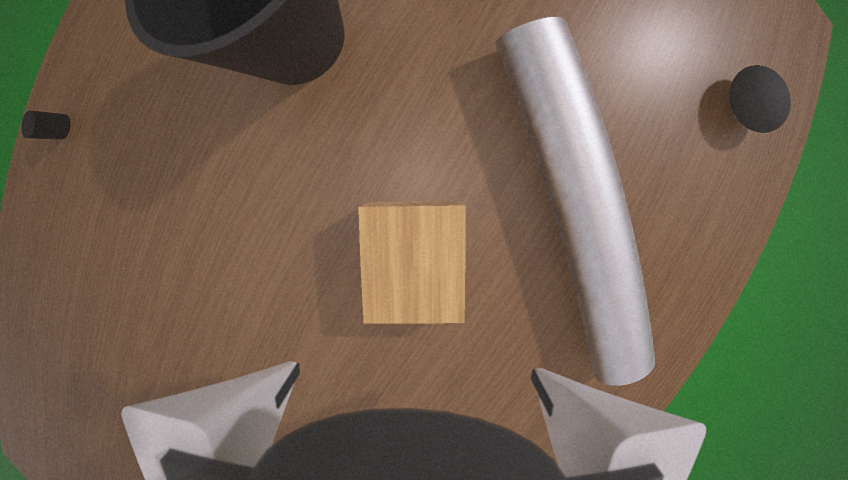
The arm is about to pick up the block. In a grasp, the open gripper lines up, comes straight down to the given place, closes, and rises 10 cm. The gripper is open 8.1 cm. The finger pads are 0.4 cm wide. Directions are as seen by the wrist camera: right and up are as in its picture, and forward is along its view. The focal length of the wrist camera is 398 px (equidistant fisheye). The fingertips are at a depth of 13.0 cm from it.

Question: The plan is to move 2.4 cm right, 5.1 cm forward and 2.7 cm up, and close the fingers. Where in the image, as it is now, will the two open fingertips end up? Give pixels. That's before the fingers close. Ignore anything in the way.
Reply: [380, 278] and [553, 281]

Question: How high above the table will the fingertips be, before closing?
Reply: 1.7 cm

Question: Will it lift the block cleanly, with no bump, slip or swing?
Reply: No
